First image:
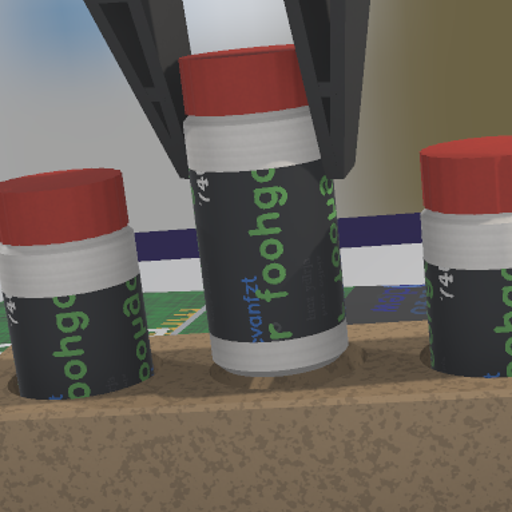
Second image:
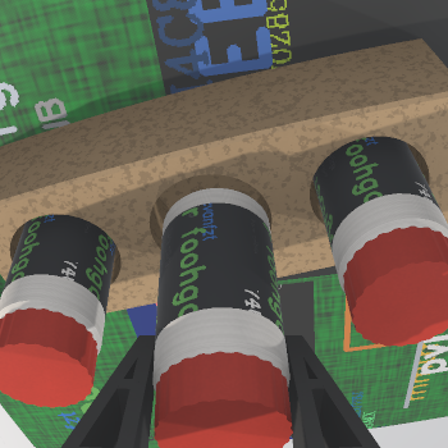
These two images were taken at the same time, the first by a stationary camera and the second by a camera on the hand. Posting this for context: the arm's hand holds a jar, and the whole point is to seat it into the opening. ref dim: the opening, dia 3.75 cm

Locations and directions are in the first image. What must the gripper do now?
It's lined up and straight, so push it straight in.
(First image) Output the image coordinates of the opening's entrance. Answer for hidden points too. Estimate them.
[288, 362]
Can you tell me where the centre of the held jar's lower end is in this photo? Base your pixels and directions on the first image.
[281, 357]
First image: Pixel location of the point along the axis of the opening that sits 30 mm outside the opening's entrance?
[274, 238]
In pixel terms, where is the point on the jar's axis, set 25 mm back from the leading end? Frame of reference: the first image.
[270, 254]
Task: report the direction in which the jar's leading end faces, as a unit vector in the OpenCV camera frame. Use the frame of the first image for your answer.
[0.10, 0.95, 0.28]
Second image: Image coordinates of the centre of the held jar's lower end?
[216, 227]
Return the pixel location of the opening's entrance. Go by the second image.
[210, 224]
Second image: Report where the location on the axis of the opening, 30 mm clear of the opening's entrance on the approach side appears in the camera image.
[212, 296]
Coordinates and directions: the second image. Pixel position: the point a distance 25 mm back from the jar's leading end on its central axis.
[218, 286]
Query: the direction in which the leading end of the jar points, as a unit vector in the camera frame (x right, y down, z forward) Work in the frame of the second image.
[-0.03, -0.69, 0.72]
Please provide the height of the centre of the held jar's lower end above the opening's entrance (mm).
1
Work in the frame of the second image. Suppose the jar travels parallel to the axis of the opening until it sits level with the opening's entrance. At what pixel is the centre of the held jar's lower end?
[216, 224]
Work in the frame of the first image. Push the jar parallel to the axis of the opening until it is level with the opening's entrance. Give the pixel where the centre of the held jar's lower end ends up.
[281, 362]
